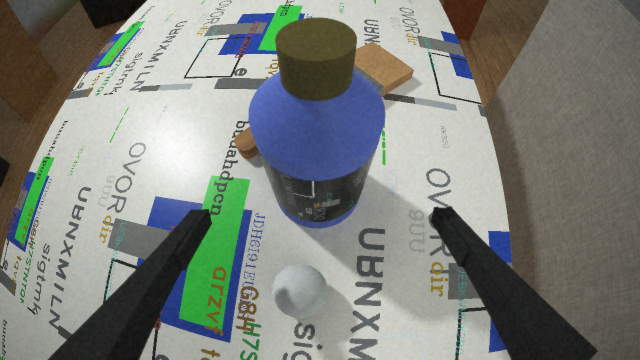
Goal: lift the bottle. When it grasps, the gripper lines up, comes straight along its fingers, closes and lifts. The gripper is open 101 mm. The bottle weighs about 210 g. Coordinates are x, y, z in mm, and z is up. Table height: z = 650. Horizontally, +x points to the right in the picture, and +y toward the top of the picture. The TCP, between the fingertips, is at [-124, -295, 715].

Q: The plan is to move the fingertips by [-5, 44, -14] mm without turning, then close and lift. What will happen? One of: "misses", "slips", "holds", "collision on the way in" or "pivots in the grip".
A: holds
